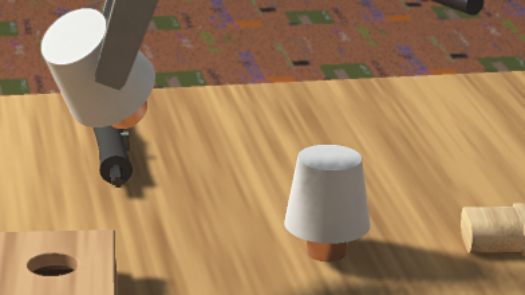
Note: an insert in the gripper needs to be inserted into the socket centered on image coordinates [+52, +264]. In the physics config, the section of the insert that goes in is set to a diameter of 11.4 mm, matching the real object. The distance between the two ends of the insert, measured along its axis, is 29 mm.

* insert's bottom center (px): (128, 112)
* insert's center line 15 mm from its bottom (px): (101, 74)
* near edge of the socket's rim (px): (53, 276)
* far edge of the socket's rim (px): (52, 252)
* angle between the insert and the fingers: 62°
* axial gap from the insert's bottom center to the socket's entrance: 31.7 mm
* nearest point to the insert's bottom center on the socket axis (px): (44, 148)
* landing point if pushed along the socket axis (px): (133, 223)
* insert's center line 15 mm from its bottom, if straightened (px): (126, 56)

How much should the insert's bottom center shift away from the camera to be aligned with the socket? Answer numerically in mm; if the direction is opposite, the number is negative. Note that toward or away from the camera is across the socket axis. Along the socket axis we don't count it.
-22.1

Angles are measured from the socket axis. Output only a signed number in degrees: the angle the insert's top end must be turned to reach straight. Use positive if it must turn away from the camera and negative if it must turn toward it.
23

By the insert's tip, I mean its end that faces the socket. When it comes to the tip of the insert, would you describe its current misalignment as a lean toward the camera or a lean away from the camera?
Away
